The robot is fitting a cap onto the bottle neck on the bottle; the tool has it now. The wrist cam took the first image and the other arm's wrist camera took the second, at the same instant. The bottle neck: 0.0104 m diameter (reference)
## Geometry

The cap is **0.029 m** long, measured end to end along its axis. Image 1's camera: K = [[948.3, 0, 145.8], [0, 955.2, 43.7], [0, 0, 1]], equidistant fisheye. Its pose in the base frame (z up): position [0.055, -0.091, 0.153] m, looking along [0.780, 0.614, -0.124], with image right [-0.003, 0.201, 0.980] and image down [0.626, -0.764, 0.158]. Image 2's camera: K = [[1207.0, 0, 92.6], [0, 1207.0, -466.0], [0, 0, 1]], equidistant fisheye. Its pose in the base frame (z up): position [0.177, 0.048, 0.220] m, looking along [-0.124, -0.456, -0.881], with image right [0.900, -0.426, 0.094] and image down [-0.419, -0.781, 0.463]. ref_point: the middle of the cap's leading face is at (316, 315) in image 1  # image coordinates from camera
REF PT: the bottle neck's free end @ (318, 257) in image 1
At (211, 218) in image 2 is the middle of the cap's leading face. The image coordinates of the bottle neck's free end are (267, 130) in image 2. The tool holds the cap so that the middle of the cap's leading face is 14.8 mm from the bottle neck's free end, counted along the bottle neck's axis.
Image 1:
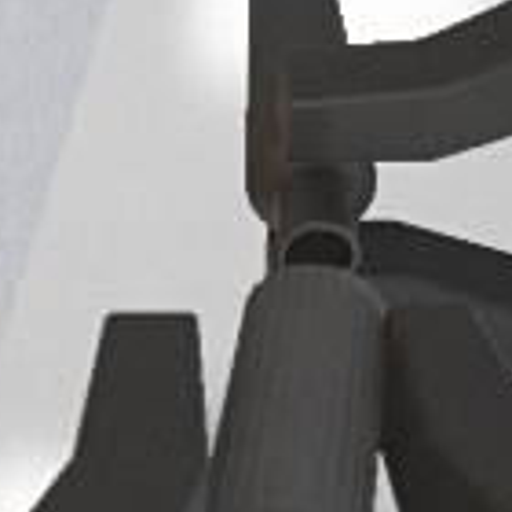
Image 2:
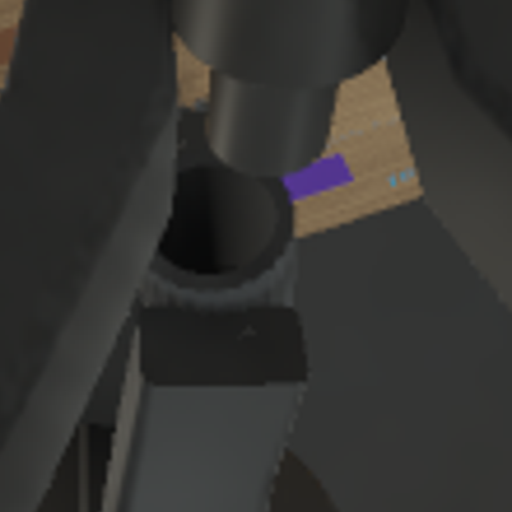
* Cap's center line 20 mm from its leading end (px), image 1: (293, 471)
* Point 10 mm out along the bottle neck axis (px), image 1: (322, 311)
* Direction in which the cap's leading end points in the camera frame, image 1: [0.23, -0.52, 0.82]
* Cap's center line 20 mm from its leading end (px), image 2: (219, 298)
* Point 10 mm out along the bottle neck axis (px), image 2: (256, 198)
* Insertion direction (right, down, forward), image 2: [0.00, -0.92, -0.39]
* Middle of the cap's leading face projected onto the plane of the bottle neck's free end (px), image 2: (222, 120)
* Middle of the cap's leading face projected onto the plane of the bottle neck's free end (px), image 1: (310, 233)
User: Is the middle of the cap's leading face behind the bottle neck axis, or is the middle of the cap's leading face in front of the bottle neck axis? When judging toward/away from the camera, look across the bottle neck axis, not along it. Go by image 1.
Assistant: In front
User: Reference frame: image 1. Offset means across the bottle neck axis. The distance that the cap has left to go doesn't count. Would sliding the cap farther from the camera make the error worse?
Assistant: No
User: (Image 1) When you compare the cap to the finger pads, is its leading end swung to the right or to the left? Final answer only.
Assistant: Right
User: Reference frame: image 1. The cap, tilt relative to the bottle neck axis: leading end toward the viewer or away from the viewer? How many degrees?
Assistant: Toward, 5°
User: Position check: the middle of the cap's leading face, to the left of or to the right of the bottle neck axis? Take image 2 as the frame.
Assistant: Left
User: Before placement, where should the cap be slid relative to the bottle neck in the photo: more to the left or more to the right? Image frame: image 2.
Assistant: It should be slid more to the right.
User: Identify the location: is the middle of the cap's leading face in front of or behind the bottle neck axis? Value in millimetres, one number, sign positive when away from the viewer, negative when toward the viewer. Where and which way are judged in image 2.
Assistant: +0.6
